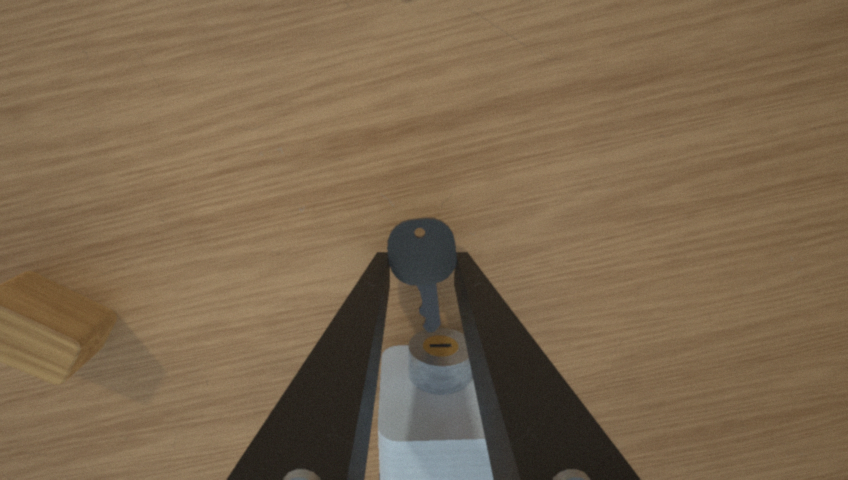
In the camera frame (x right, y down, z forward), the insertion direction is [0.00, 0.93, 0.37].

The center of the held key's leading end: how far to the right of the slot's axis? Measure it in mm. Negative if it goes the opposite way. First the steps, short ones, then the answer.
Tip at x=431, y=331, slot at x=440, y=345
Gap along the axis ≈ 5.5 mm
Pushed straight in, it lands at x=430, y=342
Its miss has a component of 9.9 px left
Scale that way ≈ 2.5 px/mm
Offset = 9.9 / 2.5 = 4.0 mm
=> -4.0
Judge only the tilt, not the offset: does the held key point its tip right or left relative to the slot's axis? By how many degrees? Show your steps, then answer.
Tip at x=431, y=331
30 mm back along its center line: x=422, y=259
If it were straight, that would be at x=432, y=262
The difference has a component of 9.6 px left
At about 2.67 px/mm, that's 9.6 / 2.67 = 3.6 mm
Its tail end leans asin(3.6 / 30) = 7° that way, so its tip points right
=> right, 7°
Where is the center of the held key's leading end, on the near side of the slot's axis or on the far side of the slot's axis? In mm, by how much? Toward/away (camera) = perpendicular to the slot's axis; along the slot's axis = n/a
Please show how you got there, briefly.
Tip at x=431, y=331, slot at x=440, y=345
Gap along the axis ≈ 5.5 mm
Pushed straight in, it lands at x=430, y=342
Its miss has a component of 2.3 px to the far side
Scale that way ≈ 1.48 px/mm
Offset = 2.3 / 1.48 = 1.6 mm
=> far side, 1.6 mm
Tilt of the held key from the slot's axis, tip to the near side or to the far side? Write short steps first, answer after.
Tip at x=431, y=331
30 mm back along its center line: x=422, y=259
If it were straight, that would be at x=432, y=262
The difference has a component of 2.9 px to the far side
At about 1.08 px/mm, that's 2.9 / 1.08 = 2.7 mm
Its tail end leans asin(2.7 / 30) = 5° that way, so its tip points to the near side
=> near side
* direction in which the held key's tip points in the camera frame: [0.11, 0.96, 0.27]
